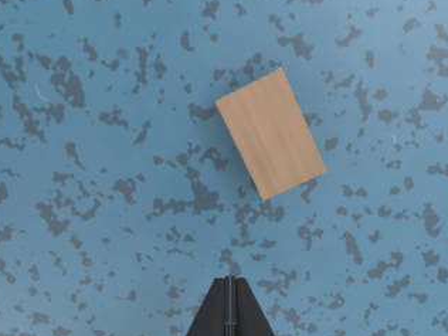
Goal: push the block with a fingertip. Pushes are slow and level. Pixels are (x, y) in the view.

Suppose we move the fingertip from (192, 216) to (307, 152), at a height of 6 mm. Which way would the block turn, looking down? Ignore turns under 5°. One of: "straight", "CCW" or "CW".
CCW
